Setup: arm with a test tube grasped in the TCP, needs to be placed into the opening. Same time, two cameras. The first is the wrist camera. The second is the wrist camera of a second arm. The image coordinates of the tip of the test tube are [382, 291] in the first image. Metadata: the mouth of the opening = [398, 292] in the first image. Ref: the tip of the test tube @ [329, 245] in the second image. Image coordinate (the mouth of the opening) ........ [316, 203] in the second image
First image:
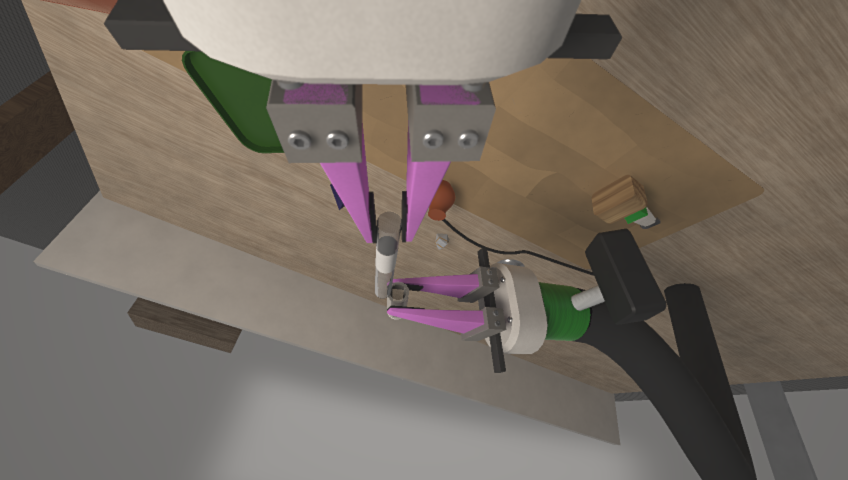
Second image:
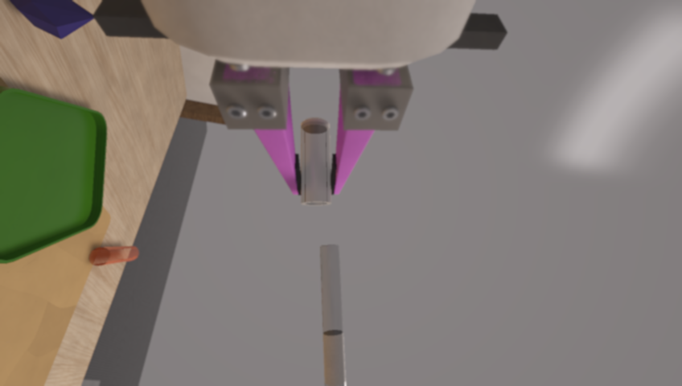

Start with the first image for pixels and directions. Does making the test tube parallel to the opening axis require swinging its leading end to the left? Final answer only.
no

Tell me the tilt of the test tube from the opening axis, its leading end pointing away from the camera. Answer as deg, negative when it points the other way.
1

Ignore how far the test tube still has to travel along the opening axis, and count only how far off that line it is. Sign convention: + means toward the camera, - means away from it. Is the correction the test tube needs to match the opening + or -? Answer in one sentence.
The correction is -.

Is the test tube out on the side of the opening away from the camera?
No
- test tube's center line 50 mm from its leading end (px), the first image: [385, 260]
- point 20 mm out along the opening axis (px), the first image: [398, 282]
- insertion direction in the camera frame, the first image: [-0.09, 0.47, 0.88]
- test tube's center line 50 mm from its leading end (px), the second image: [333, 342]
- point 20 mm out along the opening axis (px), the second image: [316, 241]
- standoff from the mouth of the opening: 22 mm
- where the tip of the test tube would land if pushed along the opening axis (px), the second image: [328, 205]
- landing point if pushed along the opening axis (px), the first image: [383, 301]

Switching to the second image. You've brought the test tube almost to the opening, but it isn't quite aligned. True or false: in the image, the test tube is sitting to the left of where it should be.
False
